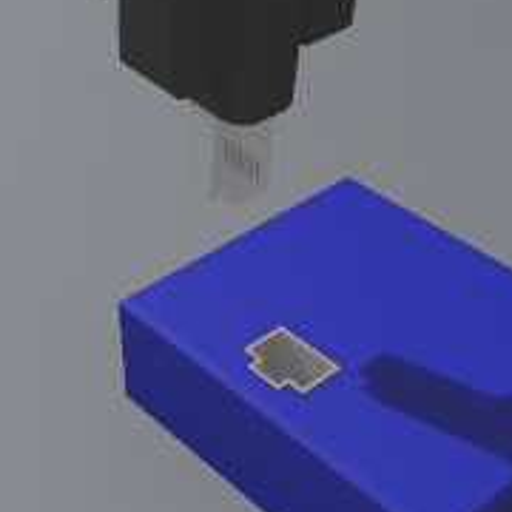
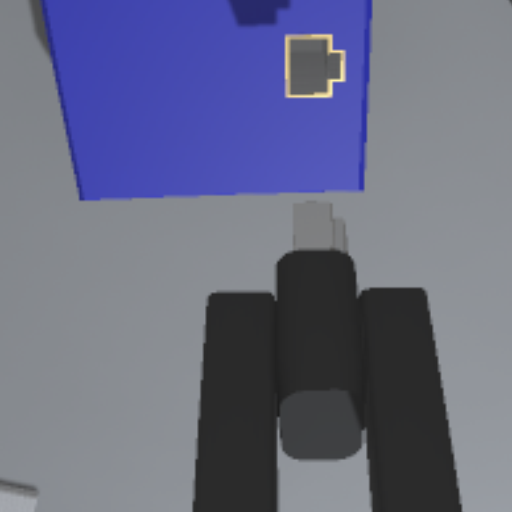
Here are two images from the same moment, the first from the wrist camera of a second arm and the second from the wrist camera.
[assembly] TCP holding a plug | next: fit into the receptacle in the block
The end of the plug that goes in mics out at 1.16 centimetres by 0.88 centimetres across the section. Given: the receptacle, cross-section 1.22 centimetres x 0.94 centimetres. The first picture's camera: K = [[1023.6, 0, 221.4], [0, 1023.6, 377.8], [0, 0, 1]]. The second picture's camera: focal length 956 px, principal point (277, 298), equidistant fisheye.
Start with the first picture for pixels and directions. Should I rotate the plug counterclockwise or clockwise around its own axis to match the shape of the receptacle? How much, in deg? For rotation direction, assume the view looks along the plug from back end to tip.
0 degrees
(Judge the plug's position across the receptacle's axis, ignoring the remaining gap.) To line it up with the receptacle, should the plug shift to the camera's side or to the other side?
the camera's side
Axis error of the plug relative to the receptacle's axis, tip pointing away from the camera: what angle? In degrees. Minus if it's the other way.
2
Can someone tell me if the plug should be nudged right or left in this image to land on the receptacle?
It should be nudged right.
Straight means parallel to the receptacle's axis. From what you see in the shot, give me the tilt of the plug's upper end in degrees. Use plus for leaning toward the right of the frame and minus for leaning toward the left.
3°
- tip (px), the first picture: (225, 180)
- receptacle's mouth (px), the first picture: (291, 358)
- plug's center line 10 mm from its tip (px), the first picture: (229, 124)
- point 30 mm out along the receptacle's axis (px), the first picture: (302, 202)
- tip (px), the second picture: (312, 228)
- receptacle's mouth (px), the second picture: (309, 66)
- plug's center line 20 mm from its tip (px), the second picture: (316, 308)
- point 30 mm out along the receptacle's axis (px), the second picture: (317, 170)
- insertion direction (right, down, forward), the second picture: [-0.02, -0.73, 0.69]
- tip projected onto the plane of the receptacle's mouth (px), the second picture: (306, 140)
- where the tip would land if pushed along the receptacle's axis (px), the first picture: (224, 306)
